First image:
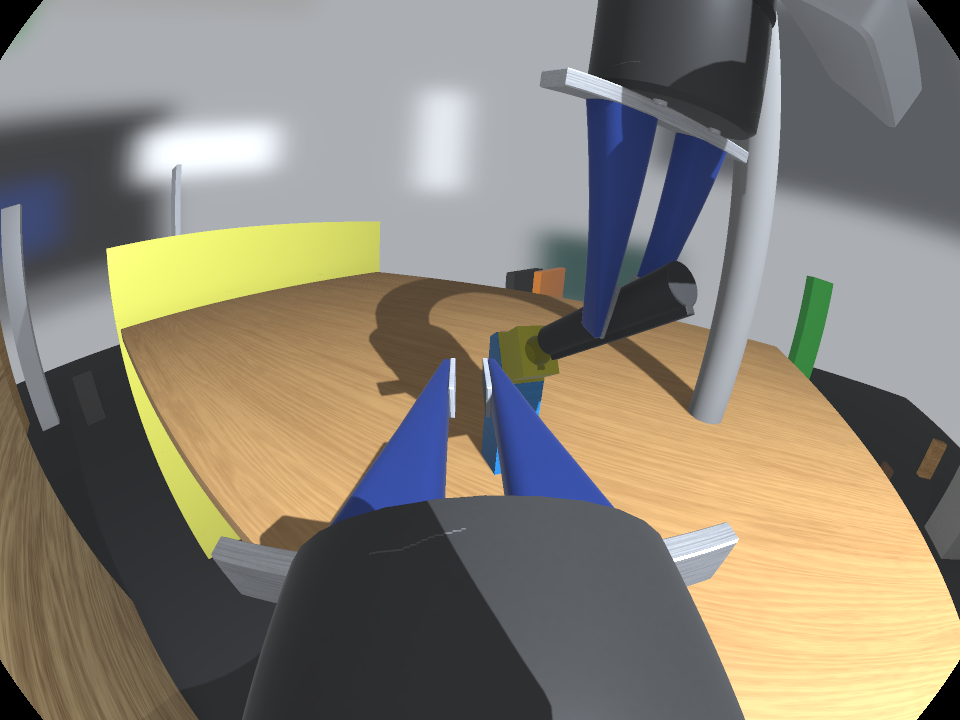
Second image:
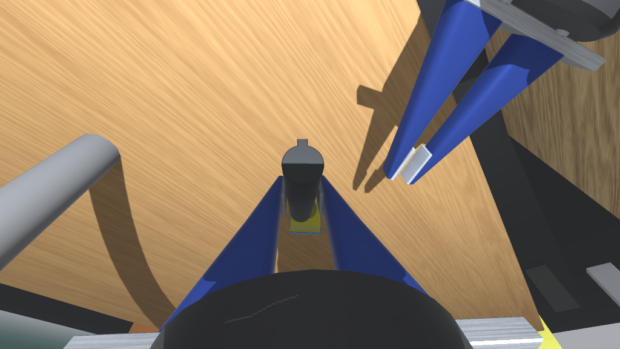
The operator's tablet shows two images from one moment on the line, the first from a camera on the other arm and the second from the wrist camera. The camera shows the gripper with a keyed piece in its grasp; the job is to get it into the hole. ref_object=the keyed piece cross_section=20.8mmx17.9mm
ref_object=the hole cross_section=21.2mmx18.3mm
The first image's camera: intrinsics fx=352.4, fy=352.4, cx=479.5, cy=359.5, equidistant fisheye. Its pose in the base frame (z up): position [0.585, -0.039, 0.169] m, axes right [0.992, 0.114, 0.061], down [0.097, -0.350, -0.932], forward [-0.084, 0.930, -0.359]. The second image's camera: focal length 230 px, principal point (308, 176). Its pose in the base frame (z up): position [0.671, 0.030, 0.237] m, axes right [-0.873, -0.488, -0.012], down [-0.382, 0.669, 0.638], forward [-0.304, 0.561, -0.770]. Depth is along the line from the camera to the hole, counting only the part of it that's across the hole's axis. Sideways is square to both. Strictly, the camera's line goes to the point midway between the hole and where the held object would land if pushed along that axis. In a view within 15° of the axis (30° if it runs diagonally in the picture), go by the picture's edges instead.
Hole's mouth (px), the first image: (538, 350)
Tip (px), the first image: (550, 340)
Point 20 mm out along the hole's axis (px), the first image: (555, 343)
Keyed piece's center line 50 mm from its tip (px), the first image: (602, 318)
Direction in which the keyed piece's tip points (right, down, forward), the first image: [-0.32, 0.16, 0.93]
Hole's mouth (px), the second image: (306, 208)
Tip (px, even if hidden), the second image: (300, 211)
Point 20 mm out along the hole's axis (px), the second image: (307, 202)
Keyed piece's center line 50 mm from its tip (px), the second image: (301, 195)
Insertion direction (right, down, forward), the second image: [-0.04, 0.34, 0.94]
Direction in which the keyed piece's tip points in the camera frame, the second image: [-0.04, 0.34, 0.94]
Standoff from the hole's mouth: 7 mm
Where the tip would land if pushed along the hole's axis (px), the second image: (300, 213)
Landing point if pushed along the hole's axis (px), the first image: (544, 342)
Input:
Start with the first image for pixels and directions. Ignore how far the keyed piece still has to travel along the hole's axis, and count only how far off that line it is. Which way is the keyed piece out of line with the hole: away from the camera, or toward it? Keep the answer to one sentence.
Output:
It is out of line away from the camera.
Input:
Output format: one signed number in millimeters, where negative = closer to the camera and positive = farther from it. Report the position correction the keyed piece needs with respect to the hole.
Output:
-6
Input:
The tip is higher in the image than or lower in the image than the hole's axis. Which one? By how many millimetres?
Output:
Higher, 3 mm
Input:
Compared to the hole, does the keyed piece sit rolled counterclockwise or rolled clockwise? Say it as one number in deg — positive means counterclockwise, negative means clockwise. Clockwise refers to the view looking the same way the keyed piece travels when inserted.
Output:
4
